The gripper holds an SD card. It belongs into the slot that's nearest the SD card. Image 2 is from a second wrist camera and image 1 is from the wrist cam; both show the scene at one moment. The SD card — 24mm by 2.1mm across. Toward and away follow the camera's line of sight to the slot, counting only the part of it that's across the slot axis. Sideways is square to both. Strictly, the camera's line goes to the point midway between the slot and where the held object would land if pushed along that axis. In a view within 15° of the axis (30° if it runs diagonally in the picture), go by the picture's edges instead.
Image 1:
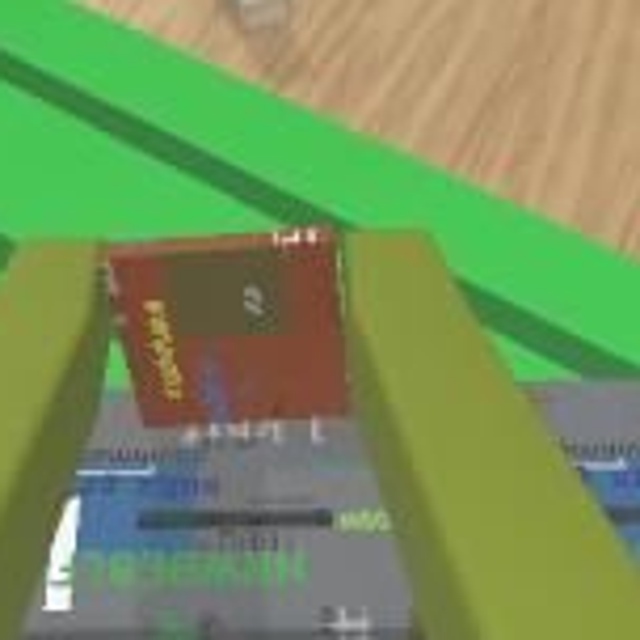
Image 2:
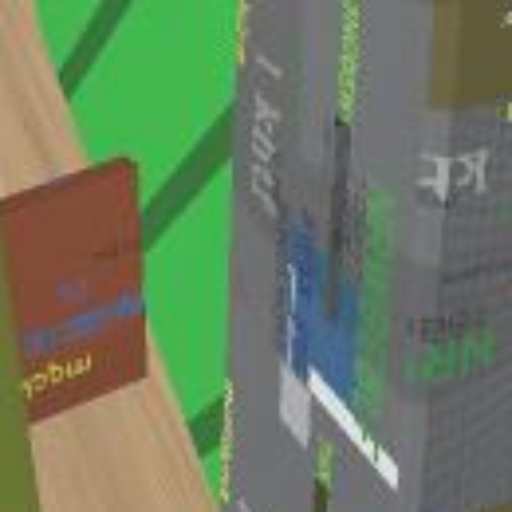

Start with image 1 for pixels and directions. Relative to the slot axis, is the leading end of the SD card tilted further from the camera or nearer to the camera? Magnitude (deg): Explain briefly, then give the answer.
Leading end at [246, 415]
30 mm back along its center line: [217, 253]
If it were straight, that would be at [232, 237]
The difference has a component of 14.2 px nearer to the camera
At about 7.29 px/mm, that's 14.2 / 7.29 = 1.9 mm
Its rear end leans asin(1.9 / 30) = 4° that way, so its leading end points further from the camera
Answer: 4° further
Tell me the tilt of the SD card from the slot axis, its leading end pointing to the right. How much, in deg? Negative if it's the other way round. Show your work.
Leading end at [246, 415]
30 mm back along its center line: [217, 253]
If it were straight, that would be at [232, 237]
The difference has a component of 16.7 px to the left
At about 9.75 px/mm, that's 16.7 / 9.75 = 1.7 mm
Its rear end leans asin(1.7 / 30) = 3° that way, so its leading end points to the right
Answer: 3
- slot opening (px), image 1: [234, 519]
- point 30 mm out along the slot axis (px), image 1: [220, 369]
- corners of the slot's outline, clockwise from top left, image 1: [138, 511], [331, 509], [332, 527], [137, 529]
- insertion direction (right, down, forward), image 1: [0.08, 0.76, 0.65]
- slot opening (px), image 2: [337, 224]
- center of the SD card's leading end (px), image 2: [138, 266]
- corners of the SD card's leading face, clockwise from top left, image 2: [127, 153], [139, 165], [149, 376], [137, 362]
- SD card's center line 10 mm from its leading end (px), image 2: [46, 302]
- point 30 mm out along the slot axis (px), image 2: [67, 299]
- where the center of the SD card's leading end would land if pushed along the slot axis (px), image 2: [346, 209]
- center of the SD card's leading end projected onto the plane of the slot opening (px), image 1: [255, 528]
